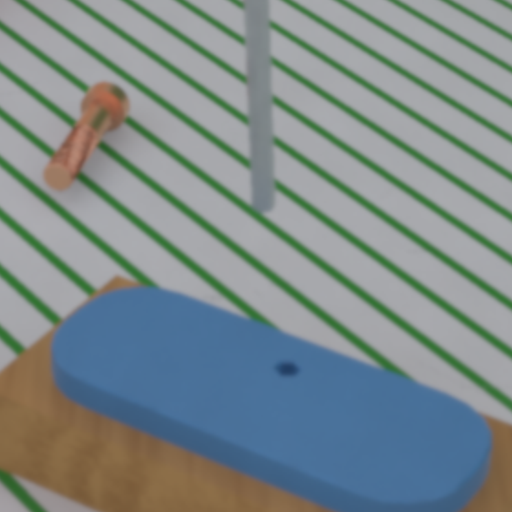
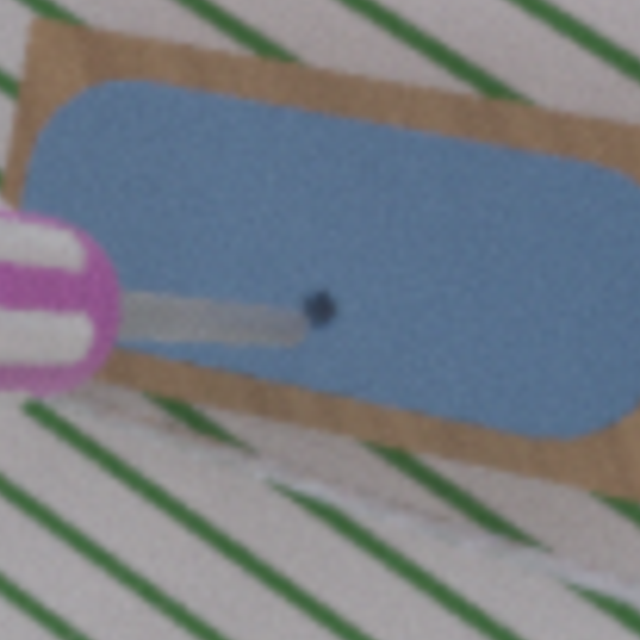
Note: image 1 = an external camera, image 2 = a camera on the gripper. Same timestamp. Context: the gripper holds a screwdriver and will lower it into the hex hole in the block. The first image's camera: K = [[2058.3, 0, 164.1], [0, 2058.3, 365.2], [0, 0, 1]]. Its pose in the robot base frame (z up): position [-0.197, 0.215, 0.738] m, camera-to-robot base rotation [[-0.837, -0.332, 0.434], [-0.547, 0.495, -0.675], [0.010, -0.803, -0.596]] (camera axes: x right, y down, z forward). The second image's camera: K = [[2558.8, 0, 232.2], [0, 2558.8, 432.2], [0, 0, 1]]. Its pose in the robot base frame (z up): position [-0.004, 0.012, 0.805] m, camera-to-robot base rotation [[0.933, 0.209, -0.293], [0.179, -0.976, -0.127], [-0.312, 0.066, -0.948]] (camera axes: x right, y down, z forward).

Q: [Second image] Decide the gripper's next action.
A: Swing the screwdriver's tail end 2° toward the bottom of the picture and 3° away from the viewer, pivoting on its tip. Twist it 11° clockwise, as seen from its tail end. Shift the screwdriver 1.5 mm toward the top of the picture and 5.3 mm away from the viewer. Then slide it straight in.
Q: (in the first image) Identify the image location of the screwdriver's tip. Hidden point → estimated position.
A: (263, 207)
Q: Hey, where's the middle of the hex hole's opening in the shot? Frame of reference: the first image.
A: (288, 368)
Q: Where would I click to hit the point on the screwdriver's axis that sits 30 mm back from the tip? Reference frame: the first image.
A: (257, 25)
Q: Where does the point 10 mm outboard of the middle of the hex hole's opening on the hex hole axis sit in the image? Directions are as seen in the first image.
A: (291, 314)
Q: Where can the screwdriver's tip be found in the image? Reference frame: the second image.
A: (293, 327)
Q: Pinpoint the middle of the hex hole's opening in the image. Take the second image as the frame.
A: (318, 310)
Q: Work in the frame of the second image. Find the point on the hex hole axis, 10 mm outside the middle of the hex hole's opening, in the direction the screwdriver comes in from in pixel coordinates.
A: (290, 312)
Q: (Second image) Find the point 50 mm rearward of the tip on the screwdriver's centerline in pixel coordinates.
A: (133, 315)
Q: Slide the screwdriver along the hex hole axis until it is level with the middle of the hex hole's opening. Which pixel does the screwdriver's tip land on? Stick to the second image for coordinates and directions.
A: (369, 320)
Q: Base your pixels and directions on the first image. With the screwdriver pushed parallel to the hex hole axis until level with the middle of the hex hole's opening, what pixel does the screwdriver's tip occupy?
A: (256, 356)
